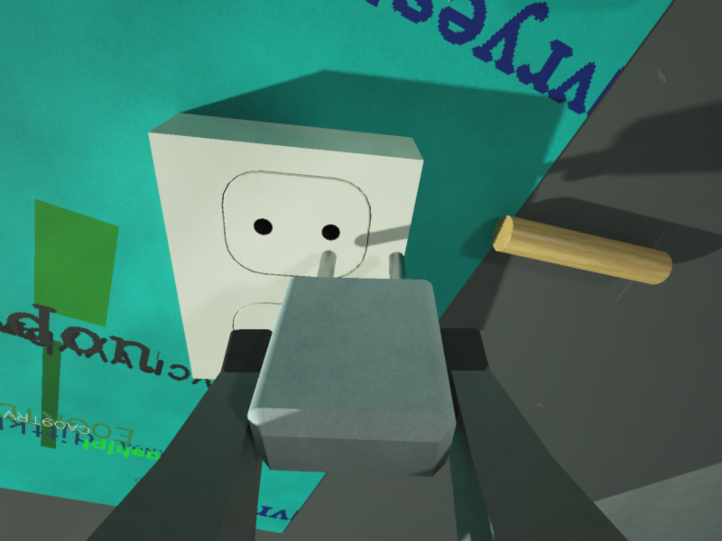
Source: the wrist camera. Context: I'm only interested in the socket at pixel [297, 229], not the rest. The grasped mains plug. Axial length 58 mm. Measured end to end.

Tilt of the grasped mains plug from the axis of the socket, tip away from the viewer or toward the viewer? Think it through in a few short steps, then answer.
If it were straight, the grasped mains plug would be seen about 32° from end-on
It's seen about 35° from end-on
Its rear end leans 35 - 32 = 3° away from the viewer, so its tip points toward the viewer
=> toward
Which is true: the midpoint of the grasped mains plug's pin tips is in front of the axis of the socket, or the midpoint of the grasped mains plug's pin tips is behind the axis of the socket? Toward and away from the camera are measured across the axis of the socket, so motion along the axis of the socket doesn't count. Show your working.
Tip at (362, 256), socket at (297, 229)
Gap along the axis ≈ 5.0 mm
Pushed straight in, it lands at (362, 247)
Its miss has a component of 13.1 px away from the viewer
Scale that way ≈ 3.03 px/mm
Offset = 13.1 / 3.03 = 4.3 mm
=> behind
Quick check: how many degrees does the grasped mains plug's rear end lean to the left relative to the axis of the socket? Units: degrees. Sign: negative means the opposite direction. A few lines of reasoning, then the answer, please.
Tip at (362, 256)
50 mm back along its center line: (353, 414)
If it were straight, that would be at (373, 407)
The difference has a component of 18.8 px to the left
At about 5.6 px/mm, that's 18.8 / 5.6 = 3.4 mm
Its rear end leans asin(3.4 / 50) = 4° that way, so its tip points to the right
=> +4
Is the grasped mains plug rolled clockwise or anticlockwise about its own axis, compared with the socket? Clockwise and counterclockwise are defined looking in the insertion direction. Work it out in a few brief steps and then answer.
Across its tip, its midline runs from (321, 255) to (403, 257)
Matched to the socket, that would run from (321, 251) to (403, 261)
So it's rolled about 6° anticlockwise
=> anticlockwise
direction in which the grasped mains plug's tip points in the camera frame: [0.04, -0.59, 0.81]
